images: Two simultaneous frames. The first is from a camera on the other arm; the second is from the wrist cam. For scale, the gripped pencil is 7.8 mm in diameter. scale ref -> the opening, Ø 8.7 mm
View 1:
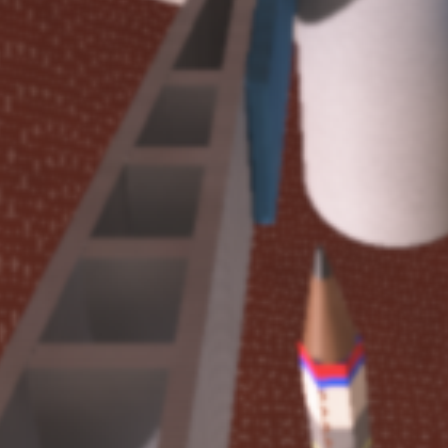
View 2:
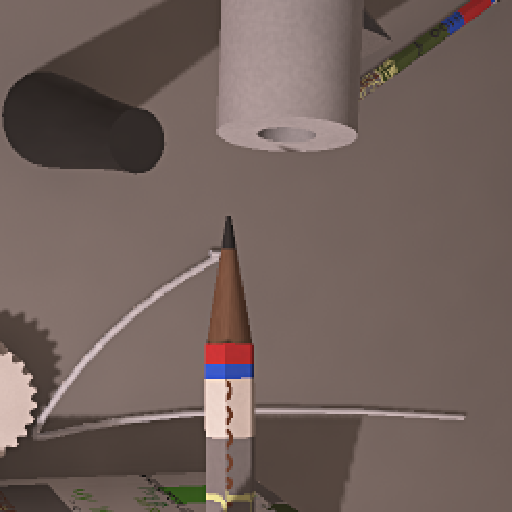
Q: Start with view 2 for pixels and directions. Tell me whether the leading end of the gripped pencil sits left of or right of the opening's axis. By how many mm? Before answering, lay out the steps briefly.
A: Leading end at (228, 217), opening at (286, 135)
Gap along the axis ≈ 12.7 mm
Pushed straight in, it lands at (231, 125)
Its miss has a component of 55.6 px left
Scale that way ≈ 6.91 px/mm
Offset = 55.6 / 6.91 = 8.0 mm
Final answer: 8.0 mm left
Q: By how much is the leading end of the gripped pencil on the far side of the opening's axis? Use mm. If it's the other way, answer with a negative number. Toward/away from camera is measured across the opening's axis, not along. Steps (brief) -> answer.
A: View 2: leading end at (228, 217), opening at (286, 135)
View 1: leading end at (319, 247), opening at (396, 169)
Let g be the gap along the axis, d the offset away from view 2's camera, and s the offset to the right in view 2
s ≈ -8.0 mm
In view 2 it looks 11.3 mm out along the axis: 0.97 g + 0.24 d + 0.01 s = 11.3
In view 1 it looks 8.9 mm out along the axis: 0.64 g - 0.72 d + 0.28 s = 8.9
Solving: g = 12.8 mm, d = -4.1 mm
Final answer: -4.1
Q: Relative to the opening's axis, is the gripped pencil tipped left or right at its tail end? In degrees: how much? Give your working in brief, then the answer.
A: Leading end at (228, 217)
30 mm back along its center line: (230, 425)
If it were straight, that would be at (221, 425)
The difference has a component of 8.6 px right
At about 6.75 px/mm, that's 8.6 / 6.75 = 1.3 mm
Its tail end leans asin(1.3 / 30) = 2° that way, so its leading end points left
Final answer: 2 degrees right
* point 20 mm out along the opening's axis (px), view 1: (396, 278)
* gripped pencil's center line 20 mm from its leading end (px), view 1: (331, 349)
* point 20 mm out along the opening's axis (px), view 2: (281, 273)
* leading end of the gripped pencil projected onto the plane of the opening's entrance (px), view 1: (316, 176)
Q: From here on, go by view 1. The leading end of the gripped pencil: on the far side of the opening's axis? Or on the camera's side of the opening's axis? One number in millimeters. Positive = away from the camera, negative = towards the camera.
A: -0.6
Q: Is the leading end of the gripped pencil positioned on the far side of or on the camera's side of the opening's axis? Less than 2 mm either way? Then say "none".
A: none
